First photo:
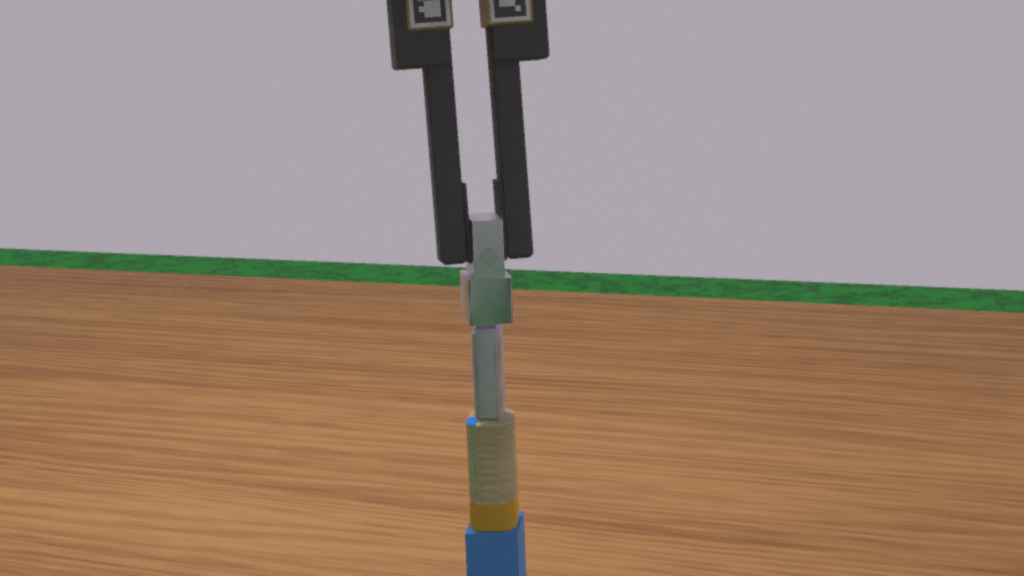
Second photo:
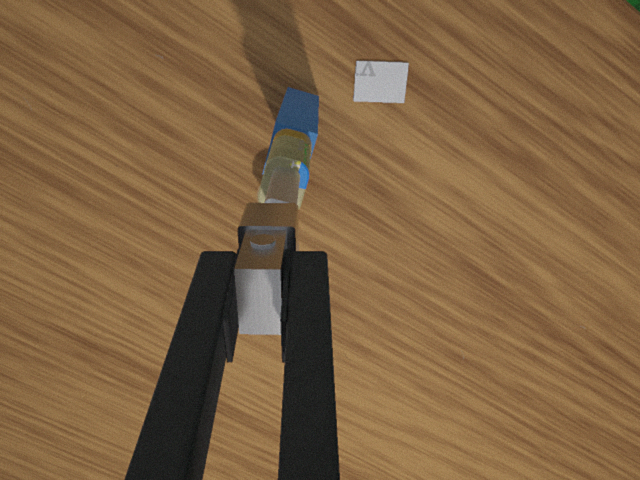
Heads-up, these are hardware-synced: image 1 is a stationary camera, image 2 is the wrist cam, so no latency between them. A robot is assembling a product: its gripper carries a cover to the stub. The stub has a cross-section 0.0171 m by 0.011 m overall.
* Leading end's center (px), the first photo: (487, 319)
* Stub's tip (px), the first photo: (486, 325)
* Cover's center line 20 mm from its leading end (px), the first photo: (485, 268)
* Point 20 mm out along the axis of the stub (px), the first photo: (484, 274)
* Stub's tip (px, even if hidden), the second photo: (275, 225)
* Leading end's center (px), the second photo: (273, 234)
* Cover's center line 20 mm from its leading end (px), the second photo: (266, 264)
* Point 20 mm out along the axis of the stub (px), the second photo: (269, 254)
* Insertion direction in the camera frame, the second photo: [0.02, -0.45, 0.89]
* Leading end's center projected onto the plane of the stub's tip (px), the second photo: (273, 232)
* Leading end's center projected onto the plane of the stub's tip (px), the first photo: (487, 323)
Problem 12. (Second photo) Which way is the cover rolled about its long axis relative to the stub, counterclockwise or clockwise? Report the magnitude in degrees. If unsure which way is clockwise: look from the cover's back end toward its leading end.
16 degrees counterclockwise
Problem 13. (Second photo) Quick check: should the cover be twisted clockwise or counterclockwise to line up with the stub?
clockwise
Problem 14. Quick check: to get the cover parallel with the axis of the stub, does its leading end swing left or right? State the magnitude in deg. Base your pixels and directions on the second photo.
0 degrees
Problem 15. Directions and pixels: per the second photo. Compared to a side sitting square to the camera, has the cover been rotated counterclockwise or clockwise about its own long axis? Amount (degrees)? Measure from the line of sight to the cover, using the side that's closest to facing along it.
12 degrees counterclockwise
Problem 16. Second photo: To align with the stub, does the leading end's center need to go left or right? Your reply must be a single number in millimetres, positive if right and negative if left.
0
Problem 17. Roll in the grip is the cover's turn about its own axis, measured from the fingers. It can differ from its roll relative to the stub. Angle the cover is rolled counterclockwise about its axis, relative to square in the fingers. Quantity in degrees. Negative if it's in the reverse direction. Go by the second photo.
0
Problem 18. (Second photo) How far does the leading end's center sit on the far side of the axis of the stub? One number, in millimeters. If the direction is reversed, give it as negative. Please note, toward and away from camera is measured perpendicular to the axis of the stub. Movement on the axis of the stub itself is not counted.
+2
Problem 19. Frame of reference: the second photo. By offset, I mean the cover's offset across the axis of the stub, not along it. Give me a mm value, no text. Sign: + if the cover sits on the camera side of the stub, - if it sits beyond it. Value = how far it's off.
-2
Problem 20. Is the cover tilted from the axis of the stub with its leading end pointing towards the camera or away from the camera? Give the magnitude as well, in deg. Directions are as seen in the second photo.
0 degrees
